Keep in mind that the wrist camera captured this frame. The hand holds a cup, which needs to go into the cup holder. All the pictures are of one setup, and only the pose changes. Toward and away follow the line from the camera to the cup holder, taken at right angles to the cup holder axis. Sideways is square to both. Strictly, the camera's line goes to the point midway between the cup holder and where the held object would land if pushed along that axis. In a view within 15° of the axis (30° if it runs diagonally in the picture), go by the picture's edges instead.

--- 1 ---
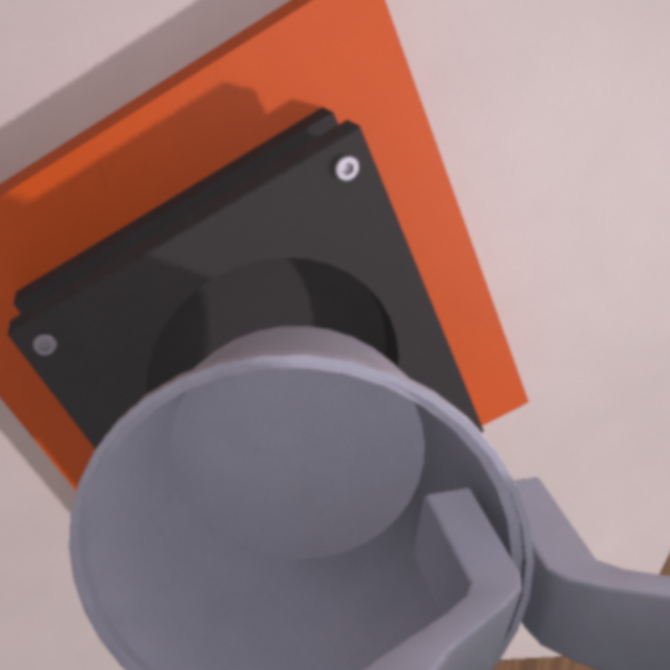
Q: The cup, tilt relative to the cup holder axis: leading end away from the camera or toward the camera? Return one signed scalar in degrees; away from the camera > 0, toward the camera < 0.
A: 14
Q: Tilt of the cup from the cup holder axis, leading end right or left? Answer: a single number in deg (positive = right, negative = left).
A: 11
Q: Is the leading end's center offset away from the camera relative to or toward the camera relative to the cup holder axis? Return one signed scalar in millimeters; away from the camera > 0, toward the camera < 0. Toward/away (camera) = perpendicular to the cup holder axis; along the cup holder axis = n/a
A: 6.1
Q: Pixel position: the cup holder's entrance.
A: [273, 381]
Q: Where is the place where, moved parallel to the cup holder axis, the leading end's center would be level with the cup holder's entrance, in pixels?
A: [274, 407]

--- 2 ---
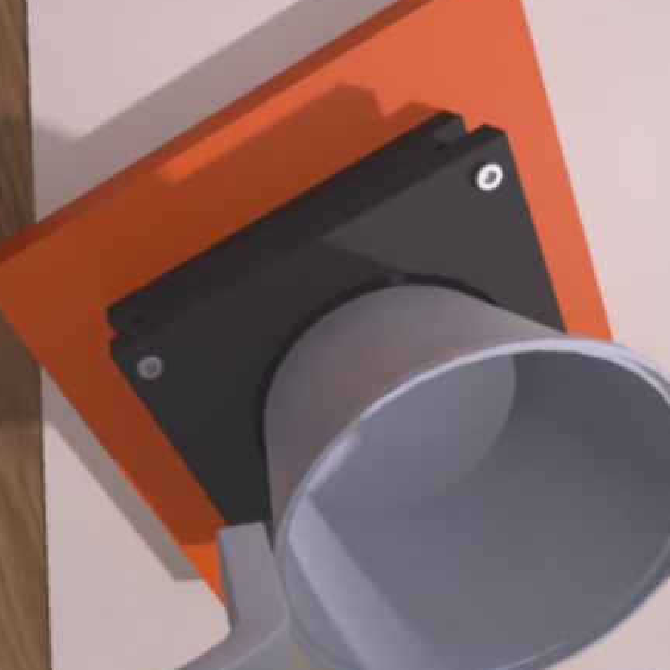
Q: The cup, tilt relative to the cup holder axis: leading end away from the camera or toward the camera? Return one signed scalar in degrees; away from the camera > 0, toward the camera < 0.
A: 0
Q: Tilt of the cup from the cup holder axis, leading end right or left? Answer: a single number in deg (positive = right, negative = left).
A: 0
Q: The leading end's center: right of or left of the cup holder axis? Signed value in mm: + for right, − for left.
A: 0.0
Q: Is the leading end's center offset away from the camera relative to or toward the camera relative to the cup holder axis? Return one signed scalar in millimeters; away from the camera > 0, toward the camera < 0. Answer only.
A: 0.0
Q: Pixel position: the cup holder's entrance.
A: [389, 405]
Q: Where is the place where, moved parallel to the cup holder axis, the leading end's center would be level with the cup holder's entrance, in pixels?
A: [389, 405]

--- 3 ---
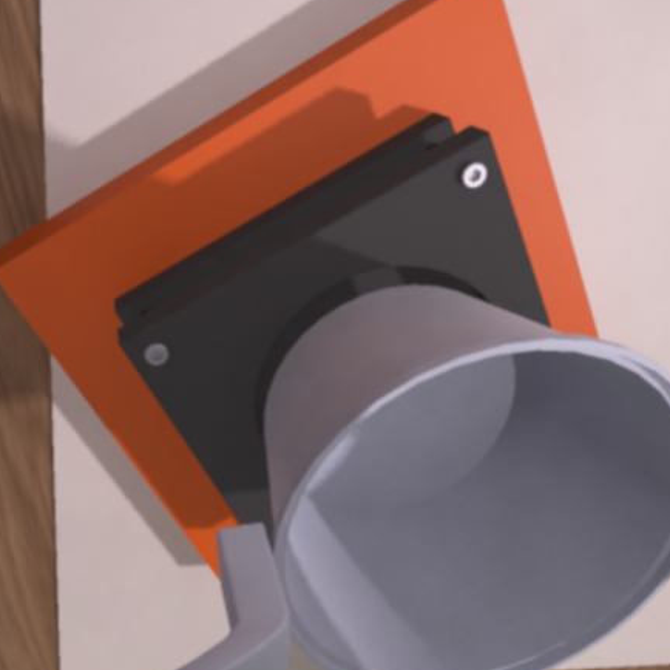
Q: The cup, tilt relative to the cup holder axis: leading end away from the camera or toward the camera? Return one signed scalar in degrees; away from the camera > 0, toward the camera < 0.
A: 0
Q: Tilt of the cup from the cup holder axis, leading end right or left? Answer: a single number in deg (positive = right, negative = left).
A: 0
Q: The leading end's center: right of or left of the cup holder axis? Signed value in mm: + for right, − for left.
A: -0.5
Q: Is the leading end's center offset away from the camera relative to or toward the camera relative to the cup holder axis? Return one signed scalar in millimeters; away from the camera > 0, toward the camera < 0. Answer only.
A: -2.5
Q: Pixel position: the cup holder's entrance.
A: [382, 391]
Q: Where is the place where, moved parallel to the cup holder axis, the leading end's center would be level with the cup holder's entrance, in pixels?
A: [374, 385]

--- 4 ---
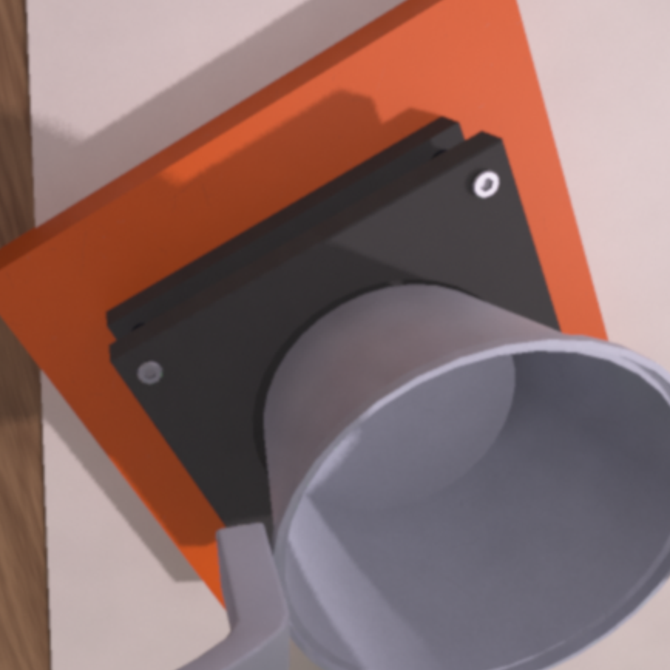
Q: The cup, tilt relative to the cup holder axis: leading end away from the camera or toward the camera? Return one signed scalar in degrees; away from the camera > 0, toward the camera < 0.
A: 0
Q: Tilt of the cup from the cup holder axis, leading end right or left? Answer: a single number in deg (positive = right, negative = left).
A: 0
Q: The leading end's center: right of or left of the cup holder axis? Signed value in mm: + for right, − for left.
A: 0.9
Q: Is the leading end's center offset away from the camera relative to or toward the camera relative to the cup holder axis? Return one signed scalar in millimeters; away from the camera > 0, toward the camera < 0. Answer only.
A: -1.2
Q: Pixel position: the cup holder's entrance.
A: [387, 409]
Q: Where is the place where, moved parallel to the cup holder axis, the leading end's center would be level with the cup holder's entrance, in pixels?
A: [387, 403]

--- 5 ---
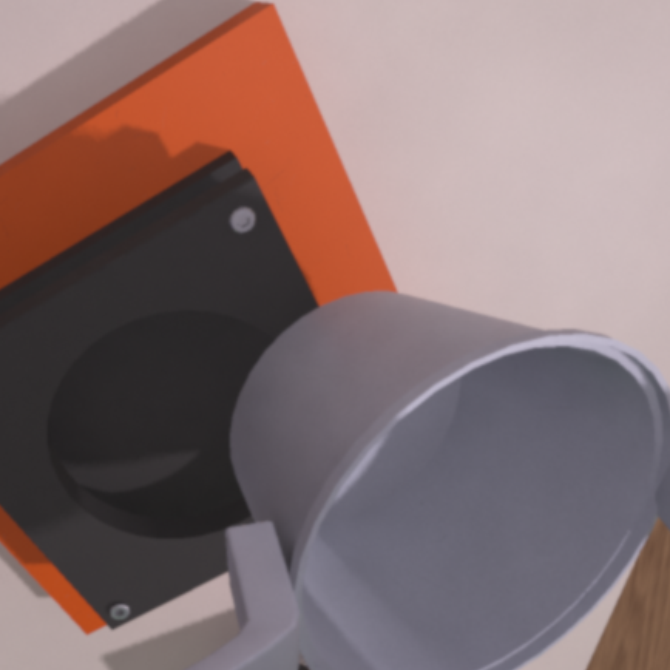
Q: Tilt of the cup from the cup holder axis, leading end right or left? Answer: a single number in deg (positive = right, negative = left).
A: -12
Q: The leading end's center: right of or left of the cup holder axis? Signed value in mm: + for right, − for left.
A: 33.5
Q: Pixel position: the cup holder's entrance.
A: [181, 434]
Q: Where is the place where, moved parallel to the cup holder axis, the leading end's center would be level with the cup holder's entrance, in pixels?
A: [337, 396]

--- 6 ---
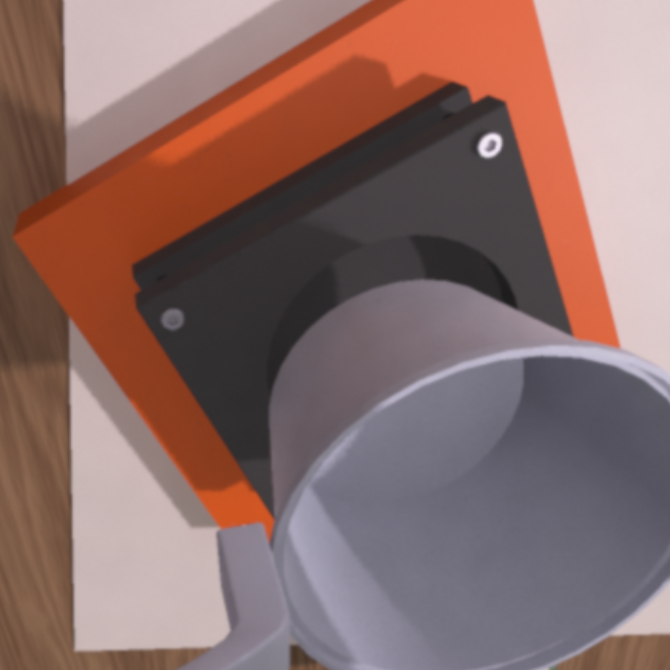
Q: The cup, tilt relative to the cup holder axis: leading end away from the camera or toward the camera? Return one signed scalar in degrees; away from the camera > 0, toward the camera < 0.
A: 0
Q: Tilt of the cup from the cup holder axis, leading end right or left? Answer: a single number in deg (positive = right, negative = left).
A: 0
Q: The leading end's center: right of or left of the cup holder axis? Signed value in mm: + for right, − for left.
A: -4.2
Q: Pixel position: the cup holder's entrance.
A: [393, 359]
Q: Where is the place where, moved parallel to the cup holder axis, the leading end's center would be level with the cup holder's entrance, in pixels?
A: [372, 363]

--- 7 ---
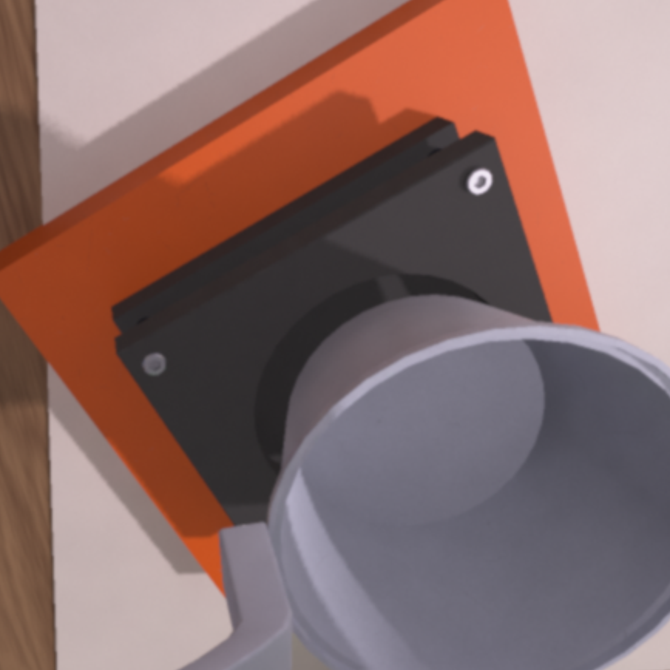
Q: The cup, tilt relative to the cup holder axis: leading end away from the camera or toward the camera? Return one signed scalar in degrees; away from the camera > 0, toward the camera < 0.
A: 8
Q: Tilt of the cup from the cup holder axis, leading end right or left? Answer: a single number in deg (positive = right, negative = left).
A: 3
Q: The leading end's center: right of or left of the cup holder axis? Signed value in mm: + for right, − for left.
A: 2.8
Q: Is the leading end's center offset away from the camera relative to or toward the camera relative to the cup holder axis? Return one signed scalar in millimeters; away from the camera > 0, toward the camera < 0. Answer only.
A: 3.1
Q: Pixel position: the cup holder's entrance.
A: [384, 401]
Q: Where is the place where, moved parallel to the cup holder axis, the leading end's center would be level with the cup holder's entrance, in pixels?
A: [402, 402]

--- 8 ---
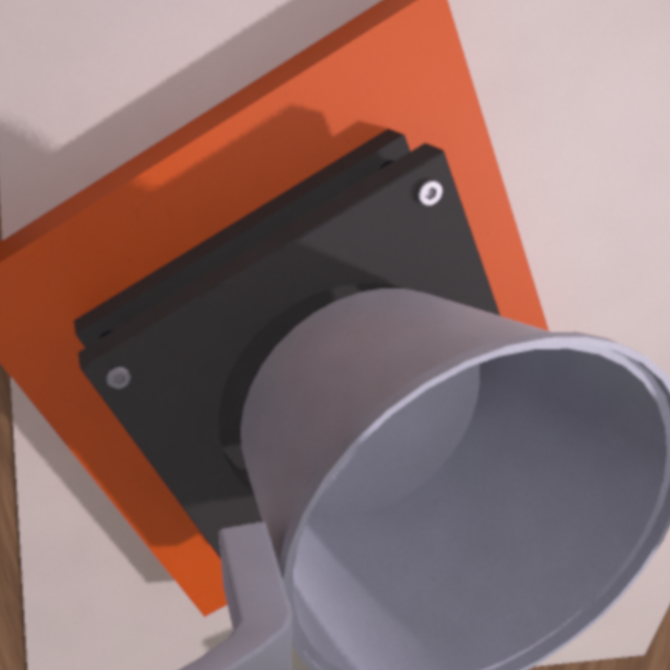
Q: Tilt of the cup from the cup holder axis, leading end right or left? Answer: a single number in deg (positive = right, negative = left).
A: -4
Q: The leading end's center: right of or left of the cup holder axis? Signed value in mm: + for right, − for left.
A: 2.4
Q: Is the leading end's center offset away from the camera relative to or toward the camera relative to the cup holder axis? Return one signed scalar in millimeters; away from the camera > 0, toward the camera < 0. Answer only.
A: -3.6
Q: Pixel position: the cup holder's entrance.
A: [345, 407]
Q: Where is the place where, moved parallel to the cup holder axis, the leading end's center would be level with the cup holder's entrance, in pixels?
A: [346, 390]
